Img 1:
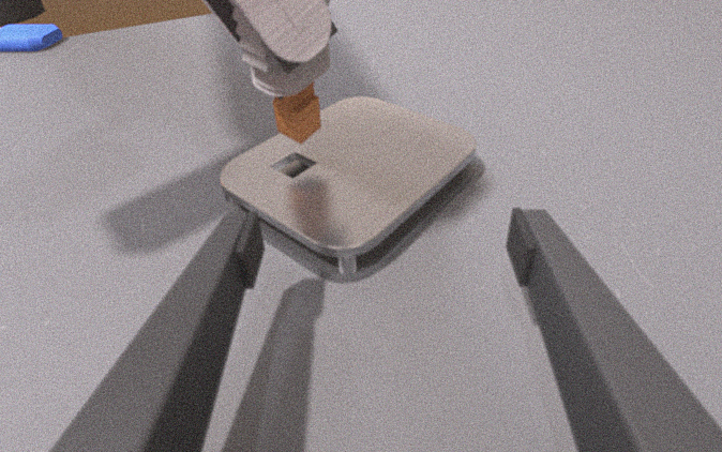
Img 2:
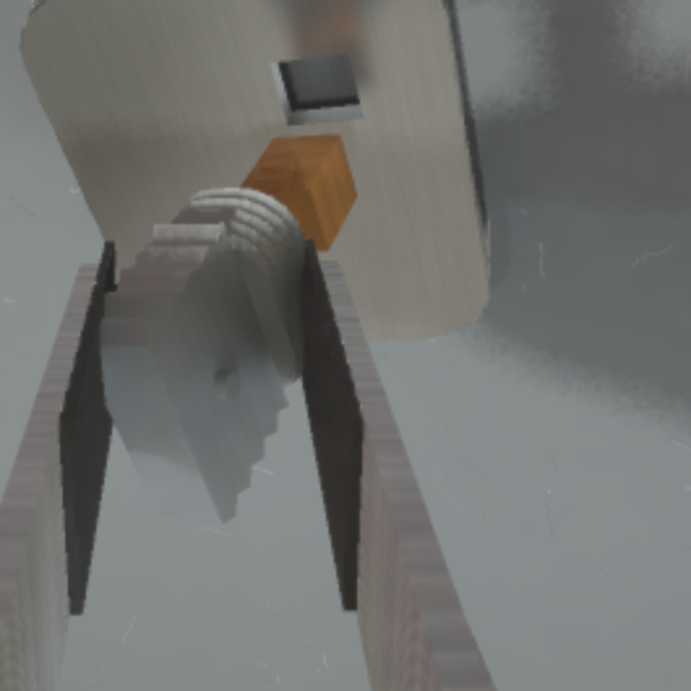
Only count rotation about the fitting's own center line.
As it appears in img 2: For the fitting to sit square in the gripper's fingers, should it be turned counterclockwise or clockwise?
Clockwise
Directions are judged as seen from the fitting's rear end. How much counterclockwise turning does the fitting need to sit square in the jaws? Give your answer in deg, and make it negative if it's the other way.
-19
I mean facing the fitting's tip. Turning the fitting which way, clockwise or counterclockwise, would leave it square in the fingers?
Counterclockwise
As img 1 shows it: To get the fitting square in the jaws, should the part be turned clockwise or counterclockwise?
Clockwise
